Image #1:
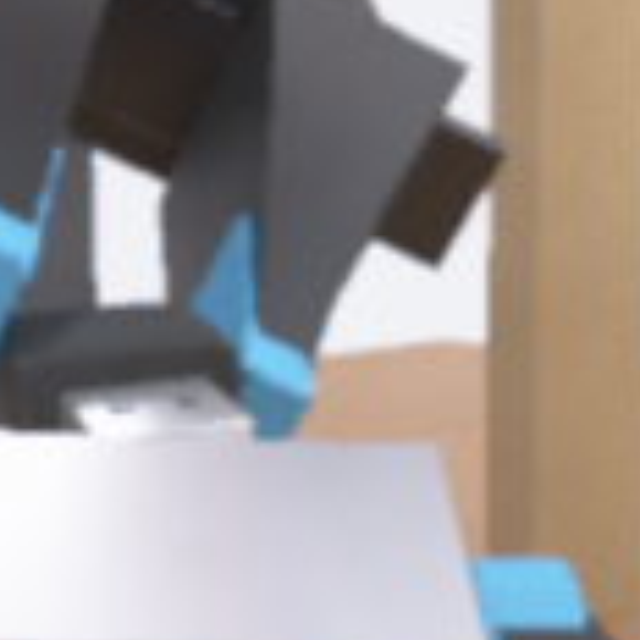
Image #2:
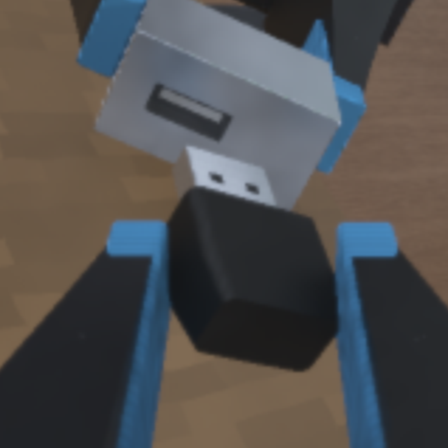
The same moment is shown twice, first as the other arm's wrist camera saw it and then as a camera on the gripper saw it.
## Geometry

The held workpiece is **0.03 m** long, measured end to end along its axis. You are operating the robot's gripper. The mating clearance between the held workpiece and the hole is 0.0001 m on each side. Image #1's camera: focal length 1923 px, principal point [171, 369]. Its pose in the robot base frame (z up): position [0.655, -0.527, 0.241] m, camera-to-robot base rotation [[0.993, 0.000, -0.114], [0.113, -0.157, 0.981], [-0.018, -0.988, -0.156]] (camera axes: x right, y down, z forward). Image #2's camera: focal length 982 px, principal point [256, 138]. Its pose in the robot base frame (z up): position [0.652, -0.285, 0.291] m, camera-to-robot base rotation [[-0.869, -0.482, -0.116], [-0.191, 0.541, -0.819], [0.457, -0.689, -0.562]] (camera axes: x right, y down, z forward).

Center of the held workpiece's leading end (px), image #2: [218, 168]
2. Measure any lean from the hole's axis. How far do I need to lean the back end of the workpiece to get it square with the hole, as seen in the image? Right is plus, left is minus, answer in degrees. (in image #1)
18°
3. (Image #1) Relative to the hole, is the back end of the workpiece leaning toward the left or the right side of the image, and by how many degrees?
Toward the left side, 18 degrees
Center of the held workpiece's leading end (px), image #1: [177, 458]
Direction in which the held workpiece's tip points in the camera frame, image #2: [-0.22, -0.60, 0.77]
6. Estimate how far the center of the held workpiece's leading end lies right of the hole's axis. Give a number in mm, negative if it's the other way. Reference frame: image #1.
-5
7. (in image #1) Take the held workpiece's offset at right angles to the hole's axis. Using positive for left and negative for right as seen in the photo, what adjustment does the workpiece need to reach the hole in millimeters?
-5 mm
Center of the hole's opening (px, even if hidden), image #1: [252, 552]
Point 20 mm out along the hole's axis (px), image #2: [178, 172]
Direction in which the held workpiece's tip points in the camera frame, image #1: [0.28, 0.26, -0.92]
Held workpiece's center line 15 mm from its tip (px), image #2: [241, 245]
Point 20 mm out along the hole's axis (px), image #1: [247, 427]
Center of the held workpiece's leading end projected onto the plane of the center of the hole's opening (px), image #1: [173, 550]
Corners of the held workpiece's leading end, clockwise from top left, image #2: [185, 143], [264, 167], [248, 192], [170, 169]
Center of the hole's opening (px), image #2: [188, 112]
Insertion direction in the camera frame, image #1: [-0.02, 0.39, -0.92]
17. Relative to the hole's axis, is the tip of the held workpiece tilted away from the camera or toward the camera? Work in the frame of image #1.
Toward
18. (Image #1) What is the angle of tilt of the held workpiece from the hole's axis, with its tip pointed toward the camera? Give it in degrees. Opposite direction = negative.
+7
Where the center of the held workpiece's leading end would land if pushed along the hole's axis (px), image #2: [221, 127]
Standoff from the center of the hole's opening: 14 mm
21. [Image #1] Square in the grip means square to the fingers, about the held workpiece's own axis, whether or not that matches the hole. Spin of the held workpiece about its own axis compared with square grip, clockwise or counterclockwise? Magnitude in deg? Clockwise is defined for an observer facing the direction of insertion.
29 degrees clockwise
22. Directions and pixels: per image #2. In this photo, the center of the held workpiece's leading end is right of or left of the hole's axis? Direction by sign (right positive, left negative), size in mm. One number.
+5
